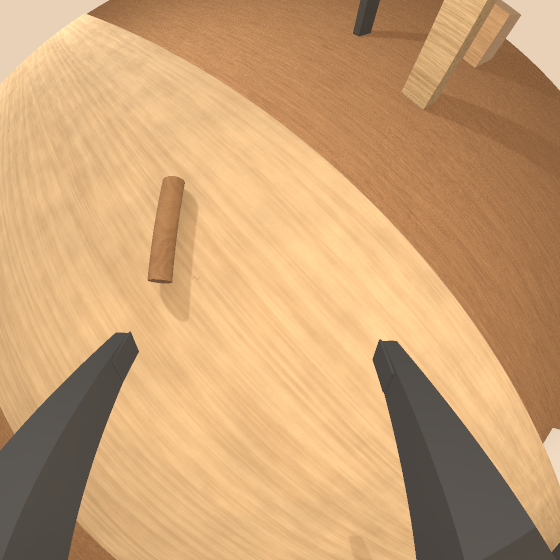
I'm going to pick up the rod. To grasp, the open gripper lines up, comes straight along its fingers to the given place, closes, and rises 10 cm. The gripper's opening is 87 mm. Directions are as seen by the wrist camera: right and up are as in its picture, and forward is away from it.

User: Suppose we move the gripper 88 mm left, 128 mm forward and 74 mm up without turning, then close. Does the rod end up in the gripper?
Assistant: Yes

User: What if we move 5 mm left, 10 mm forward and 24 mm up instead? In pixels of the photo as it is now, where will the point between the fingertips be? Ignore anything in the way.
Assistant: (239, 278)

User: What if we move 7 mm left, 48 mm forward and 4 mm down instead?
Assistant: (246, 334)

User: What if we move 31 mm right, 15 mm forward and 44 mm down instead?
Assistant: (327, 433)

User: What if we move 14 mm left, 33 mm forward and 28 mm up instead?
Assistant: (227, 270)

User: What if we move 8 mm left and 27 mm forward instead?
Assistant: (239, 334)

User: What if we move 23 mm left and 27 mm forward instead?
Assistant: (205, 332)

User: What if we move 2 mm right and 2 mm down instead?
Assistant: (254, 356)

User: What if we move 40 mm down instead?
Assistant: (252, 446)
